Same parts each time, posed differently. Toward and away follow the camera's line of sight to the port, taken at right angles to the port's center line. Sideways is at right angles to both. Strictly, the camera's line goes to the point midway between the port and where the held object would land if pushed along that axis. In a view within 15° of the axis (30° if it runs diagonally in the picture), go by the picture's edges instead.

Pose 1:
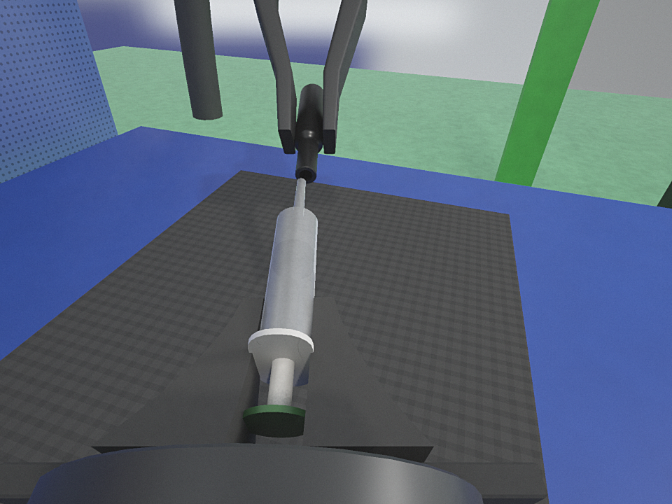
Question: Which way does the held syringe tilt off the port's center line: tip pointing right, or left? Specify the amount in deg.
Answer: 0°
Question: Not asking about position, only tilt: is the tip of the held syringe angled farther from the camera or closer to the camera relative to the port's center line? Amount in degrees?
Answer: 0°
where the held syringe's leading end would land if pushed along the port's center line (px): (302, 173)

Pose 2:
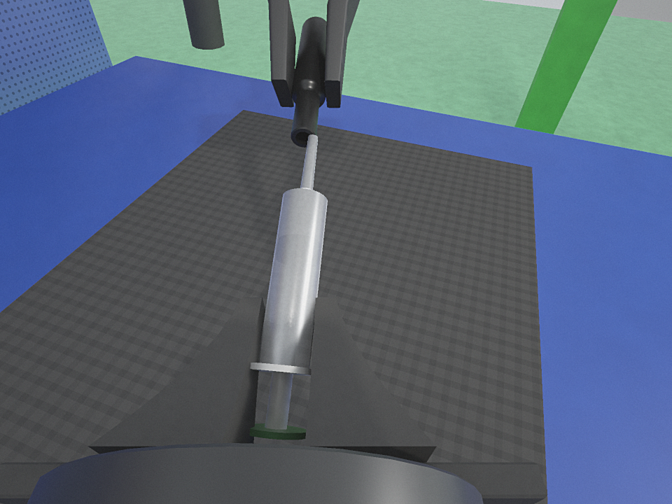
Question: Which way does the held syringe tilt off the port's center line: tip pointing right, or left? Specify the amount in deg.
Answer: right, 1°
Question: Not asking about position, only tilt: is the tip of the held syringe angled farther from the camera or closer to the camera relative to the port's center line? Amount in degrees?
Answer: closer, 15°
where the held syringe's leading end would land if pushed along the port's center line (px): (313, 136)

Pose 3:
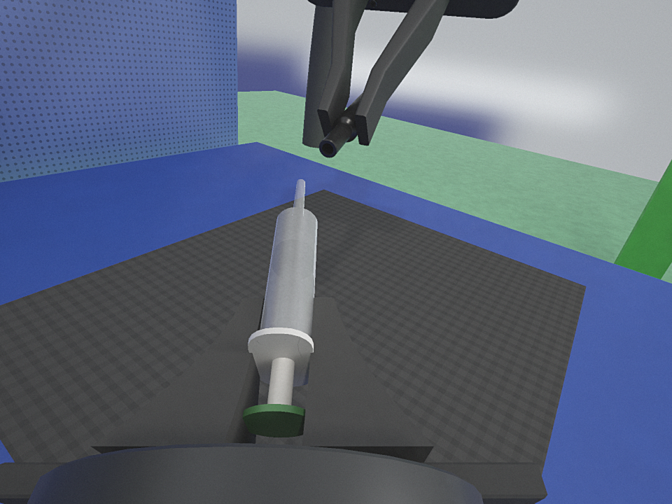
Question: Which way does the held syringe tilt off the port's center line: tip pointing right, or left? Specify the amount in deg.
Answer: left, 20°
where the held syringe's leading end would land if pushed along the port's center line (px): (326, 153)

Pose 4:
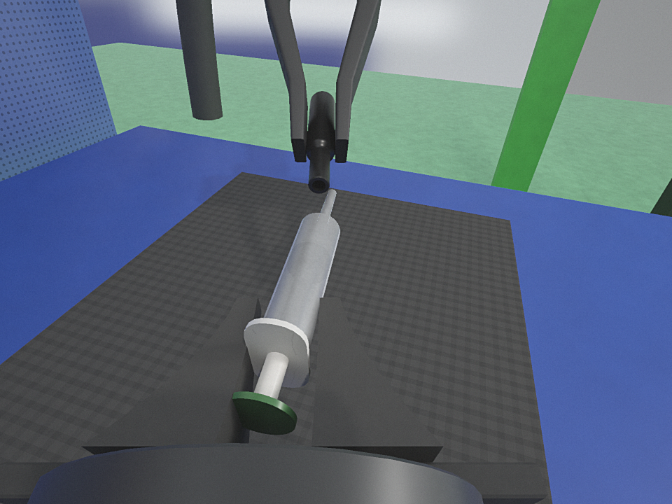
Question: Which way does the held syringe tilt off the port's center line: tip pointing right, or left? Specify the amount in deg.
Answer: right, 10°
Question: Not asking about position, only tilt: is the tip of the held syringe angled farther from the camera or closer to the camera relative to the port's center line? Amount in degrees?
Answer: farther, 4°
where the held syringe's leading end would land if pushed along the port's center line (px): (332, 188)

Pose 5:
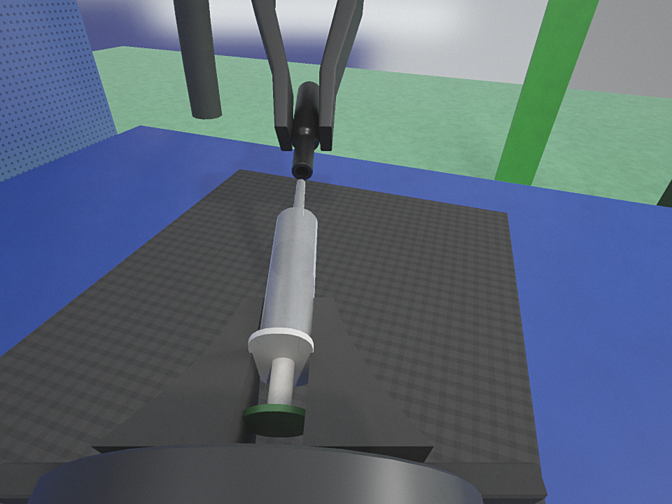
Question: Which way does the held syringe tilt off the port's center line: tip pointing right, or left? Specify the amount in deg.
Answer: 0°
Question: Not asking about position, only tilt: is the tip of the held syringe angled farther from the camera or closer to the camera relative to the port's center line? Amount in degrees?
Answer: 0°
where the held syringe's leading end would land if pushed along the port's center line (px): (302, 172)
